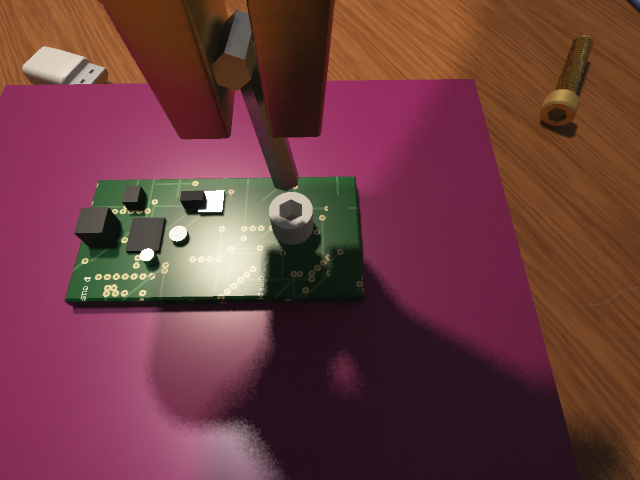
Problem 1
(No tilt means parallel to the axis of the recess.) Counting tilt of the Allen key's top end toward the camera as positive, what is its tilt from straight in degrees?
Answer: -13°

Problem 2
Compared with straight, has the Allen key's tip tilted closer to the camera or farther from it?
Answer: Closer to the camera.

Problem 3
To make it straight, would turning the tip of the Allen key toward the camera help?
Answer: No

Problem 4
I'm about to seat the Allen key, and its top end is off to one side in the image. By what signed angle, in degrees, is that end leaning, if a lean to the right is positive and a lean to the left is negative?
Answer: -8°
